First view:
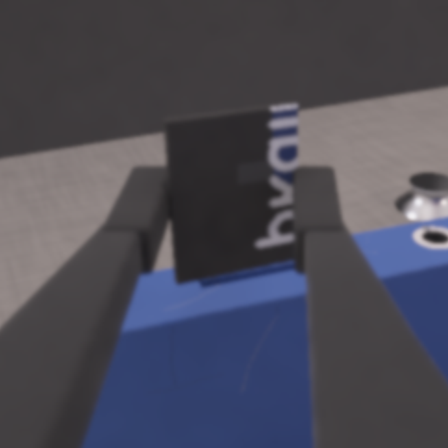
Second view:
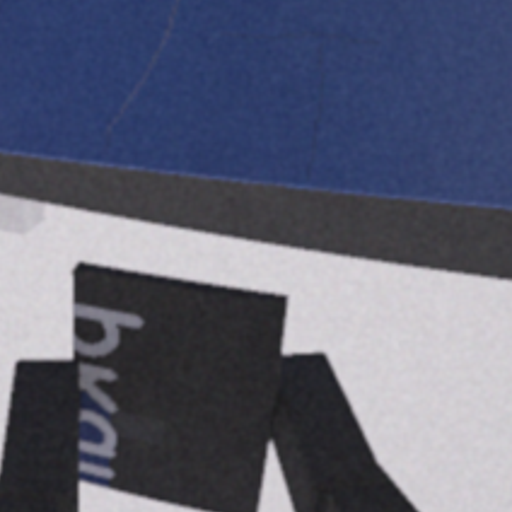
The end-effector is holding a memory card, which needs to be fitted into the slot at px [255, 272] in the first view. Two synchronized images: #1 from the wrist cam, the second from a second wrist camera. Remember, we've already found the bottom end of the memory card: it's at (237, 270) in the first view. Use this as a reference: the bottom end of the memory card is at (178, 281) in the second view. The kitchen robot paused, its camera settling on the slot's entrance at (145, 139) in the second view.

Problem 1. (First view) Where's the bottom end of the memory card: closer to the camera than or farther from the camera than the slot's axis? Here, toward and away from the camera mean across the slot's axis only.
closer

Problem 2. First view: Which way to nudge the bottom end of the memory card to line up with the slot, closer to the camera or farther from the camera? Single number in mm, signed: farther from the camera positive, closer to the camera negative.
+16

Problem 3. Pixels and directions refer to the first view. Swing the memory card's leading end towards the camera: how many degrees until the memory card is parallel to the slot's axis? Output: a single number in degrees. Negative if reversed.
0

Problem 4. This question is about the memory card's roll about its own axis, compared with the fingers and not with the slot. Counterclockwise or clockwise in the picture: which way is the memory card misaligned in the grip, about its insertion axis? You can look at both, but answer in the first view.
counterclockwise

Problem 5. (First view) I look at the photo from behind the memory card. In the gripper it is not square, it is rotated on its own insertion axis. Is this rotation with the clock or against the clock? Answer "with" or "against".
against

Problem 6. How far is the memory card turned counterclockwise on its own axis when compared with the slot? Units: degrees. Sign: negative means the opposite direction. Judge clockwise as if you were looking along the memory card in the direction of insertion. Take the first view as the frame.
+2
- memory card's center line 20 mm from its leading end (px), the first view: (234, 174)
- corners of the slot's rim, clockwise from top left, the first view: (198, 280), (305, 259), (310, 265), (201, 287)
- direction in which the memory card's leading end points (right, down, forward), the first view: [0.00, 0.92, 0.39]
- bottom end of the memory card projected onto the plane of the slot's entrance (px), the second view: (182, 187)
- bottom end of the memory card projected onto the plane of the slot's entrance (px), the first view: (238, 317)
